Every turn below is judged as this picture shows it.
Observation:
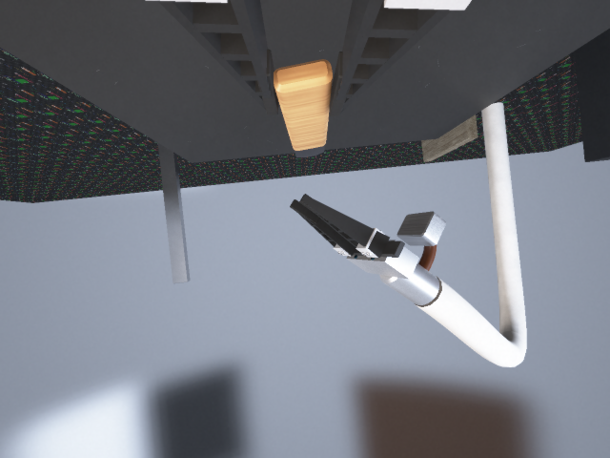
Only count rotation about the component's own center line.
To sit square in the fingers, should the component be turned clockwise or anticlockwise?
Clockwise
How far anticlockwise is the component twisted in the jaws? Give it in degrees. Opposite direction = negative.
11
